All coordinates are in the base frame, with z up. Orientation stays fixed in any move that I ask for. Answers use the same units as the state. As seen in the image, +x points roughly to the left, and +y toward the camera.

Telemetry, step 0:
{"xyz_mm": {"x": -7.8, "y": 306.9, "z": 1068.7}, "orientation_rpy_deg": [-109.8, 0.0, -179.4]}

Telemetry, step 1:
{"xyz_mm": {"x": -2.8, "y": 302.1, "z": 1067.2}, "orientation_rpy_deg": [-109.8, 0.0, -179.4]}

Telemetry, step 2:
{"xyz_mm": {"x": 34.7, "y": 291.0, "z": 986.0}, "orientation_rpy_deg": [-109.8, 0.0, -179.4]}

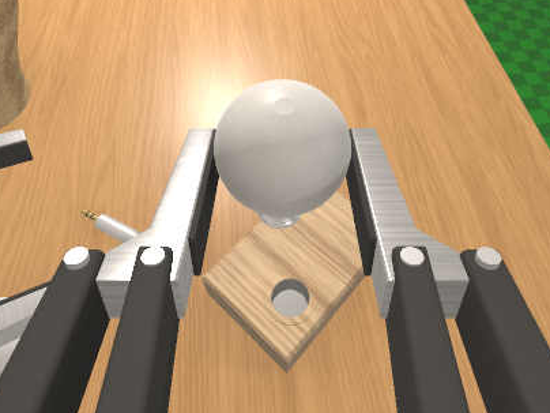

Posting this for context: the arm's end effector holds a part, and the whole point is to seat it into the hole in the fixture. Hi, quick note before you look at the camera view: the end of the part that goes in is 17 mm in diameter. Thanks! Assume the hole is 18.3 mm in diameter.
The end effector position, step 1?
{"x": -2.8, "y": 302.1, "z": 1067.2}
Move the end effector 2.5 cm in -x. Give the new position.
{"x": 9.7, "y": 291.0, "z": 986.0}
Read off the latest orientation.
[-109.8, 0.0, -179.4]
